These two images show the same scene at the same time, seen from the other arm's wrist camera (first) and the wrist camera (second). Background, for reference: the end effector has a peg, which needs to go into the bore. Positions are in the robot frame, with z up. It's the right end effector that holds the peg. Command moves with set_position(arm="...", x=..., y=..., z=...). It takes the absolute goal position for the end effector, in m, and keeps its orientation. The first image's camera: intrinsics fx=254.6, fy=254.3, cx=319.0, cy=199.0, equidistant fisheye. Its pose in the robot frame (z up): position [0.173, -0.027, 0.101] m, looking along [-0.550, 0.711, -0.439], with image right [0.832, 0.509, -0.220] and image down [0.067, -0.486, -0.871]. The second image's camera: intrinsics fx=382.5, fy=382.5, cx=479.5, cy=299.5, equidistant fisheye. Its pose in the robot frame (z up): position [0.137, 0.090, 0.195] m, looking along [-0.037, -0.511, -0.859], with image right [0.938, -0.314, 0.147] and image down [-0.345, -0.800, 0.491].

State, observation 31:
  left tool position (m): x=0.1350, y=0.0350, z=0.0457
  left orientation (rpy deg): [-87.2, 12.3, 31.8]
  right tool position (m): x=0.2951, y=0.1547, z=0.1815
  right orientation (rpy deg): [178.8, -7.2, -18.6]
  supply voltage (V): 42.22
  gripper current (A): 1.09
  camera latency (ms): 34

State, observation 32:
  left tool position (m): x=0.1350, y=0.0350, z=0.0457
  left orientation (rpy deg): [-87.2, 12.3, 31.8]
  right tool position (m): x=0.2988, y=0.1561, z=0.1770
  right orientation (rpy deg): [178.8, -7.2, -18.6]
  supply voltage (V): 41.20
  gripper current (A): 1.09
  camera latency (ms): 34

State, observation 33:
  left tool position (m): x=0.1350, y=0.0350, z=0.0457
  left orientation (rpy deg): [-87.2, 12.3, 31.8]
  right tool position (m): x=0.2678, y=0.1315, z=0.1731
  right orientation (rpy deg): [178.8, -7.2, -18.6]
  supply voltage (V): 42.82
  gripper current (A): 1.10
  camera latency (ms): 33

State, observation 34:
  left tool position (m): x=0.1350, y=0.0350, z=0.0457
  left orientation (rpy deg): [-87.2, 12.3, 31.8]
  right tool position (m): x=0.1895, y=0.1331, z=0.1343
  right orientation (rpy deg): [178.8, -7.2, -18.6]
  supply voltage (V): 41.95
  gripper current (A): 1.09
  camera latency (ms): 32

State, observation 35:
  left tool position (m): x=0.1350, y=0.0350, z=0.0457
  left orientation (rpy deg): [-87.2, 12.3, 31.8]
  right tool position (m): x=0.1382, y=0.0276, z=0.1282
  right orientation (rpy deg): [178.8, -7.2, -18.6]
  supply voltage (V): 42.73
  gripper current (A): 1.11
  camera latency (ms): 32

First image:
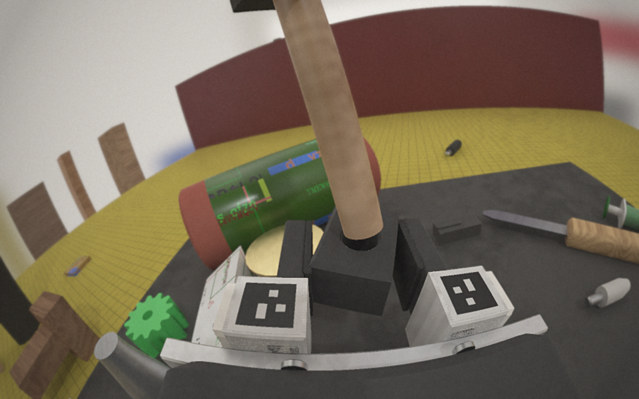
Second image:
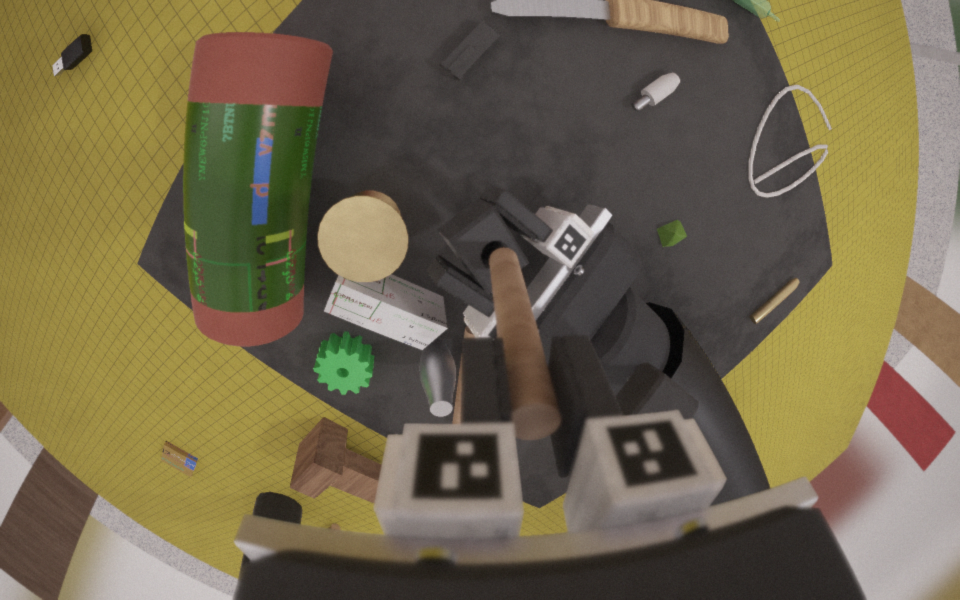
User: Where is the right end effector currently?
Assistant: x=0.1382, y=0.0276, z=0.1282
